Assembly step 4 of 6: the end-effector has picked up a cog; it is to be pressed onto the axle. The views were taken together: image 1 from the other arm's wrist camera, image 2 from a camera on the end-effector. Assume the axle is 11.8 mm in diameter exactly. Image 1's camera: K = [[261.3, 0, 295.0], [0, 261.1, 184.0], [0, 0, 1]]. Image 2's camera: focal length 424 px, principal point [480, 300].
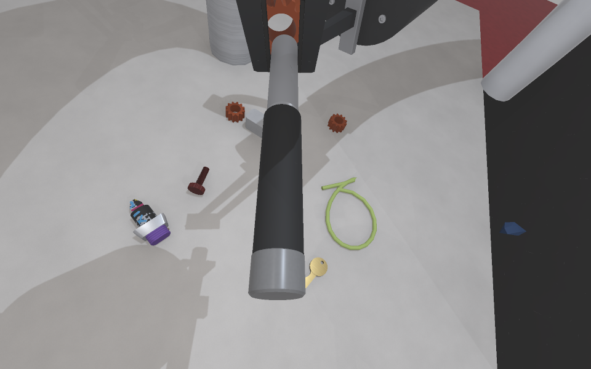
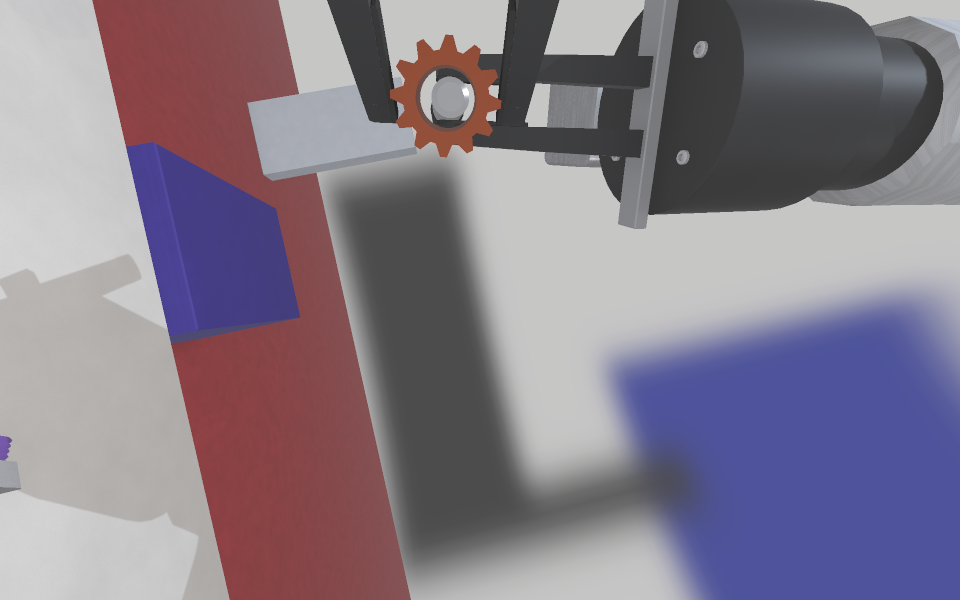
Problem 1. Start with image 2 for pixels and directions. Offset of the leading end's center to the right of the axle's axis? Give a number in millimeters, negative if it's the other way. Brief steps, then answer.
Leading end at [447, 98], axle at [450, 97]
Gap along the axis ≈ 15.3 mm
Pushed straight on, it lands at [446, 104]
Its miss has a component of 4.2 px to the left
Scale that way ≈ 3.24 px/mm
Offset = 4.2 / 3.24 = 1.3 mm
Final answer: -1.3
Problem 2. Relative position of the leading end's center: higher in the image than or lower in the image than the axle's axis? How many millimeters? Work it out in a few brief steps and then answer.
Leading end at [447, 98], axle at [450, 97]
Gap along the axis ≈ 15.3 mm
Pushed straight on, it lands at [446, 104]
Its miss has a component of 7.2 px toward the bottom of the picture
Scale that way ≈ 3.56 px/mm
Offset = 7.2 / 3.56 = 2.0 mm
Final answer: lower, 2.0 mm
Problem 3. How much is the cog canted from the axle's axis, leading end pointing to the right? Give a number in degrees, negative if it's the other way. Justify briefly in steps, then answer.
Leading end at [447, 98]
10 mm back along its center line: [446, 99]
If it were straight, that would be at [448, 94]
The difference has a component of 1.7 px to the left
At about 3.94 px/mm, that's 1.7 / 3.94 = 0.4 mm
Its back end leans asin(0.4 / 10) = 2° that way, so its leading end points to the right
Final answer: +2
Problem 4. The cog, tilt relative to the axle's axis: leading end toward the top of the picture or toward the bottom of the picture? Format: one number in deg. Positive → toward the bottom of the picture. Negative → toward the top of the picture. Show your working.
Leading end at [447, 98]
10 mm back along its center line: [446, 99]
If it were straight, that would be at [448, 94]
The difference has a component of 4.6 px toward the bottom of the picture
At about 4.34 px/mm, that's 4.6 / 4.34 = 1.1 mm
Its back end leans asin(1.1 / 10) = 6° that way, so its leading end points toward the top of the picture
Final answer: -6
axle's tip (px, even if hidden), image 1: [284, 45]
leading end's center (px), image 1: [281, 29]
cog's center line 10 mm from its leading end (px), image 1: [279, 20]
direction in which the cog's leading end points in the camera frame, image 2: [-0.05, -0.43, 0.90]
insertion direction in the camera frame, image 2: [-0.09, -0.34, 0.94]
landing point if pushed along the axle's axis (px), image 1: [280, 47]
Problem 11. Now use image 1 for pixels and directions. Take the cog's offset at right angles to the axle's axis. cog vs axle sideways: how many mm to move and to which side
2.0 mm, right
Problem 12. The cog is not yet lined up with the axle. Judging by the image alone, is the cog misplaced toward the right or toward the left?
Toward the left
